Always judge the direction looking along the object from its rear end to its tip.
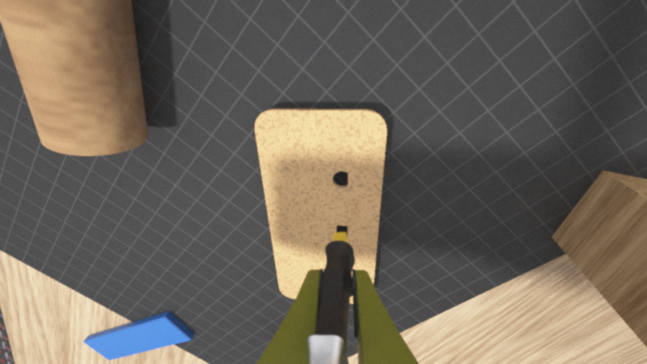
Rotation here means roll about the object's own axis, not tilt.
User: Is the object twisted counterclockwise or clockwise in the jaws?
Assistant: Counterclockwise

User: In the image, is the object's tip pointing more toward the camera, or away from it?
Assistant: Away
